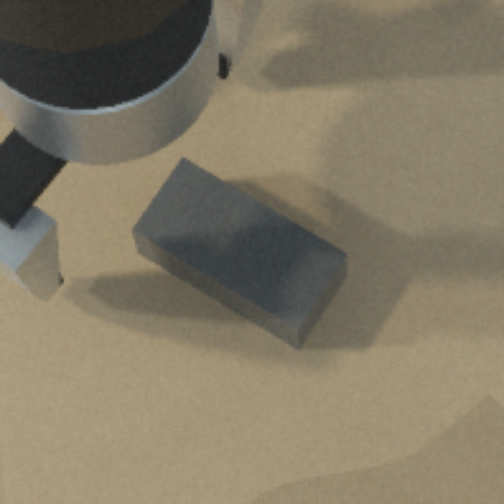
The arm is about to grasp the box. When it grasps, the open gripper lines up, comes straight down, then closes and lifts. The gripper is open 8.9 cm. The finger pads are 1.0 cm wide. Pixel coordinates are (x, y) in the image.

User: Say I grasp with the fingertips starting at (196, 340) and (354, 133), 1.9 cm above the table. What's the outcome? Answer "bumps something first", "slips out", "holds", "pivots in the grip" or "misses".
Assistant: holds
